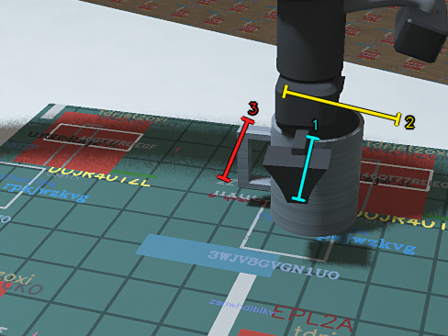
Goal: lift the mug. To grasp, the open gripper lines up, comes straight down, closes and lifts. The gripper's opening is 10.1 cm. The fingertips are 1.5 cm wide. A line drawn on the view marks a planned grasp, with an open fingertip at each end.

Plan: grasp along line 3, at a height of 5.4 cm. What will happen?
It's held firmly, and lifts cleanly.
